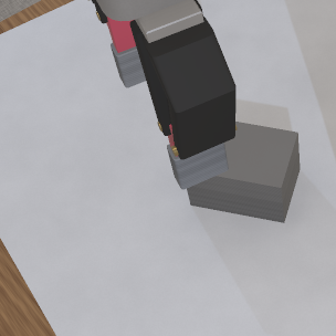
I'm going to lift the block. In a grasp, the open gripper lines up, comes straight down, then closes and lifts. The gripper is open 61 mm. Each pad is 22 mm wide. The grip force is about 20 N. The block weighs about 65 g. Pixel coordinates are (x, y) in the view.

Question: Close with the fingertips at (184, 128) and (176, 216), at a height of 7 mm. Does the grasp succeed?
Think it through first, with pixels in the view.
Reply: Way in: clear.
The fingers overlap it by 28 mm from their tips.
They only catch its edge, so the first finger pushes it aside.
Answer: No.
